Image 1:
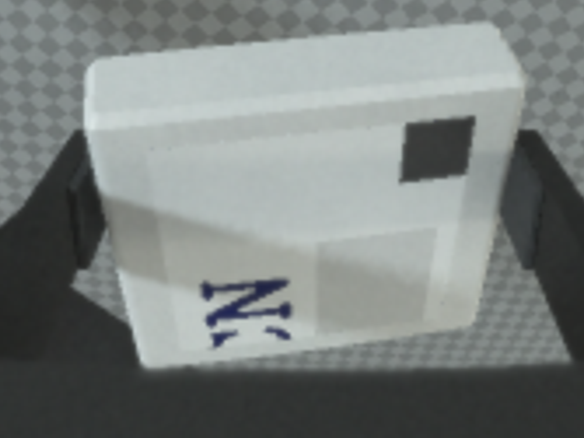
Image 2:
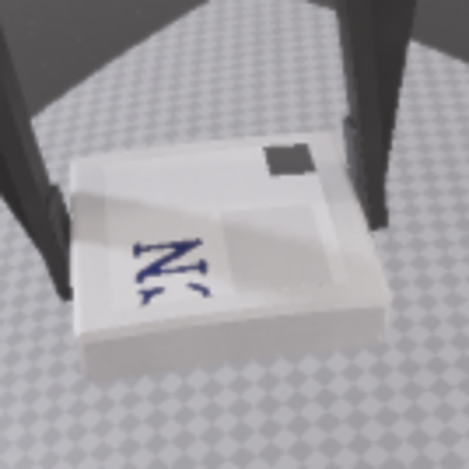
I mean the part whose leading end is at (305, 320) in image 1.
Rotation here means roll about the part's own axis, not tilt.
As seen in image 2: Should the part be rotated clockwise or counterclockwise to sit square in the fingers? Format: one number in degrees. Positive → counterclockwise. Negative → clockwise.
9.2

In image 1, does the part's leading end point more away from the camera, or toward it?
Away

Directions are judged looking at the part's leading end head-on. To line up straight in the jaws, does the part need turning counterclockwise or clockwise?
Counterclockwise

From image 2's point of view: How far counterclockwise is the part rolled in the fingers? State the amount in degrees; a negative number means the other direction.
-9.2
